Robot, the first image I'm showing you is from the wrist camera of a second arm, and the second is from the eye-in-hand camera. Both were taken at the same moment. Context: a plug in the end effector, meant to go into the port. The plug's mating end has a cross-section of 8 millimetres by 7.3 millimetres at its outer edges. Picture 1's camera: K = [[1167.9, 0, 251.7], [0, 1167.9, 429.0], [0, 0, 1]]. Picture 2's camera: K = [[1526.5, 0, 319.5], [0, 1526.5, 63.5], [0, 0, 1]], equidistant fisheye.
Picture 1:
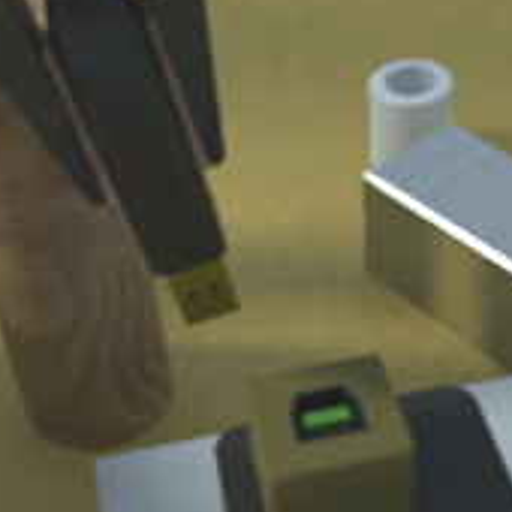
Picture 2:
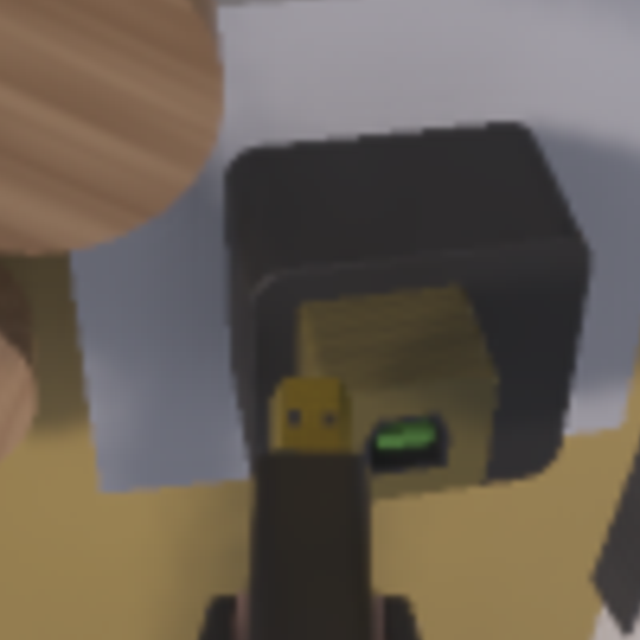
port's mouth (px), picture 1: (326, 412)
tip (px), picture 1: (210, 303)
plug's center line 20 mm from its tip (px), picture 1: (167, 196)
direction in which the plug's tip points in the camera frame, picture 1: [0.26, 0.62, 0.74]
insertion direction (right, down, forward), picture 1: [0.08, 0.66, 0.74]
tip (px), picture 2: (311, 401)
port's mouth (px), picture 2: (406, 444)
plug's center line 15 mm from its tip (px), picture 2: (310, 514)
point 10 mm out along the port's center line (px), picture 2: (426, 510)
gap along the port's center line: 8.0 mm
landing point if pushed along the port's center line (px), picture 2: (299, 347)
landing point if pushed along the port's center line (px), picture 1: (216, 343)

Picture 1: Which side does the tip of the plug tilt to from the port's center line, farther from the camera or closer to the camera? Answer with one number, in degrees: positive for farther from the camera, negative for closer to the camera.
1

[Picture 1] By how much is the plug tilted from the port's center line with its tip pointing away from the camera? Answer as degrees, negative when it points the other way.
1

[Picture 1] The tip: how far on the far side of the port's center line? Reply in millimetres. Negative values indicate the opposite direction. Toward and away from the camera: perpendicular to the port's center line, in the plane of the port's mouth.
16.2

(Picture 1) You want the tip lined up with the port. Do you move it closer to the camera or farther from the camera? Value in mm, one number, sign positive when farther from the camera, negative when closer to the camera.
-16.2

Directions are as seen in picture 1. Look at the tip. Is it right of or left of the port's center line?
left

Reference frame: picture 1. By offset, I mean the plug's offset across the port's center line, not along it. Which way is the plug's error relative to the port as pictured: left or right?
Left

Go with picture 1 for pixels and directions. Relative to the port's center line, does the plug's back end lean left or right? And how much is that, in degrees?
10 degrees left
